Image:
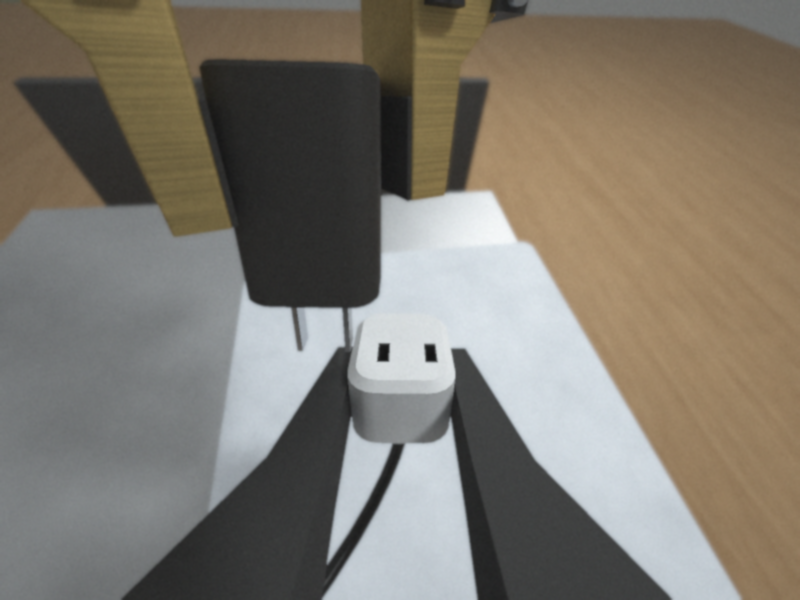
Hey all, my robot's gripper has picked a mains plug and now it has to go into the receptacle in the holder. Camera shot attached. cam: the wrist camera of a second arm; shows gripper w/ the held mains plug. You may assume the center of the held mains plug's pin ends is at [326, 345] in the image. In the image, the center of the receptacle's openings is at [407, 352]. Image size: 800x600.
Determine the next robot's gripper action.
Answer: Shift the mains plug 21.9 mm right and 5.0 mm to the near side. Then push it straight in.
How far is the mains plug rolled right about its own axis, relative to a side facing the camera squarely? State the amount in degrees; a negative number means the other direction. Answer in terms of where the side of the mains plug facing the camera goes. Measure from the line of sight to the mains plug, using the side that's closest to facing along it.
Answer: -13.9
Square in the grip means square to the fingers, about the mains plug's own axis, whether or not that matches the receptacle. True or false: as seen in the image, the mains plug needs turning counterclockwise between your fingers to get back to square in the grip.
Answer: True
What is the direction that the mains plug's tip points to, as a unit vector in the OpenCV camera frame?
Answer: [-0.02, 0.88, 0.47]
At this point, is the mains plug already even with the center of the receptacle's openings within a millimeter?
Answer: Yes
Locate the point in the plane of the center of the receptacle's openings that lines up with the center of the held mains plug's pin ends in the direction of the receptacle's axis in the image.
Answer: [326, 346]
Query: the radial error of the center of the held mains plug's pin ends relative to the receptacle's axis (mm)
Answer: 22.4
